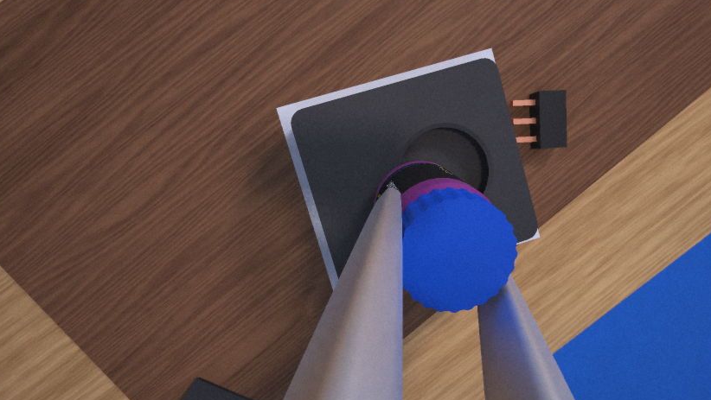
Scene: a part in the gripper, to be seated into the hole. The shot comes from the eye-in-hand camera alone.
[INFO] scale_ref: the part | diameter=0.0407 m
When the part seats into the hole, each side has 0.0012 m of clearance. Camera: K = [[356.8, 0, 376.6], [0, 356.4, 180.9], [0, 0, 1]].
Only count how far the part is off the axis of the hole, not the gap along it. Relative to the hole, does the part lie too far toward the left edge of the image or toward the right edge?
It lies too far toward the left edge.
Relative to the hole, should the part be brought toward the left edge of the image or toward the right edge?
It should be brought toward the right edge.
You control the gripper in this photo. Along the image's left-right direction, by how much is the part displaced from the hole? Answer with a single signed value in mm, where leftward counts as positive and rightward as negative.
+14 mm
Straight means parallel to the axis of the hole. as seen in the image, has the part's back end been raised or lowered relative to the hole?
it's been lowered.
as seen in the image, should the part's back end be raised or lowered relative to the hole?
it should be raised.
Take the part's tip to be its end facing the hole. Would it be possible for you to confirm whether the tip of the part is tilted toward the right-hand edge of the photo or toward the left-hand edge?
It is tilted toward the left-hand edge.
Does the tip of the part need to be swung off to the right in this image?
Yes.
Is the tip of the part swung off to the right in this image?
No.
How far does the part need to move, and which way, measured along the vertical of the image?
14 mm toward the top
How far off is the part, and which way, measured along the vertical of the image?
14 mm toward the bottom
